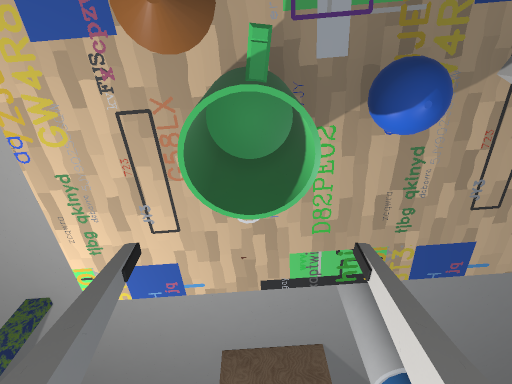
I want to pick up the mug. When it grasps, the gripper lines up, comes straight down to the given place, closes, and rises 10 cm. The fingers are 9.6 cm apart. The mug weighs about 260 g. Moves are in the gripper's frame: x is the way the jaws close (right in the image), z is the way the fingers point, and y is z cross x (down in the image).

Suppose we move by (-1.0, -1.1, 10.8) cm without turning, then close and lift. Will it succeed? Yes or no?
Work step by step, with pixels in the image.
Open fingertips: (172, 143) and (298, 144)
Their height above the table: 4.7 cm
Way in: a finger hits the mug at (312, 178).
Answer: No
